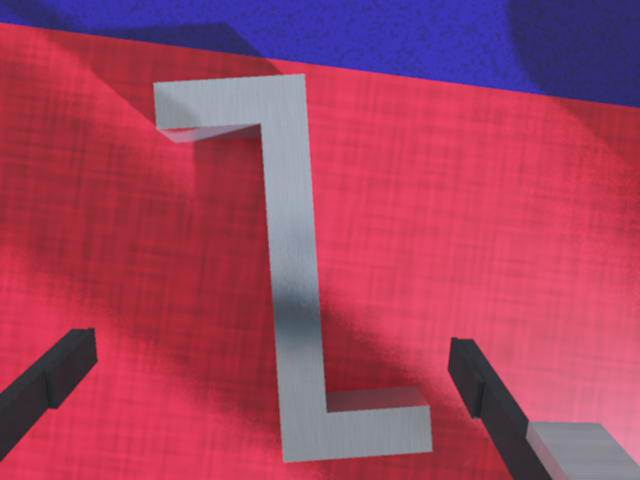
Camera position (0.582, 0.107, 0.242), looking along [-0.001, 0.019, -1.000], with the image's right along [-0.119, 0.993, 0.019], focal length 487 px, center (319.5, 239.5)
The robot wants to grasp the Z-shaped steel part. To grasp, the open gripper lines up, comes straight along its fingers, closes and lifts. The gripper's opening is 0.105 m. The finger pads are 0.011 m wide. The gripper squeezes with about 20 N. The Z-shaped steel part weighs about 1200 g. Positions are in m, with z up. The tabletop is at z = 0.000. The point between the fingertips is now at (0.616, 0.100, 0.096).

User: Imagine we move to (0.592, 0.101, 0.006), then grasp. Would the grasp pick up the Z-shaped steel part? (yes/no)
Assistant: yes

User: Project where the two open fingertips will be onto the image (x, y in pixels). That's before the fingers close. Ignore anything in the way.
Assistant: (188, 255) and (405, 261)

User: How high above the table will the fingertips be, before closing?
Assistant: 0.006 m

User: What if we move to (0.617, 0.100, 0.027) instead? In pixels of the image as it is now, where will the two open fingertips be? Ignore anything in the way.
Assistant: (165, 313) and (404, 319)
